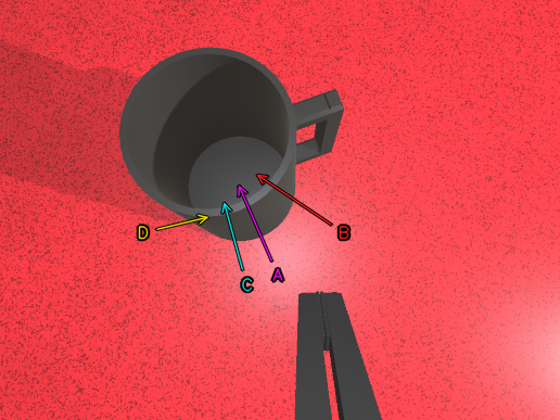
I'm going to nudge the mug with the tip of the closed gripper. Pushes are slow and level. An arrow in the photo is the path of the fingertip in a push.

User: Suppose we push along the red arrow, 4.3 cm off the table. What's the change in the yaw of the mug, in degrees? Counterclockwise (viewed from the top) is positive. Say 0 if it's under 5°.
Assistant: 0
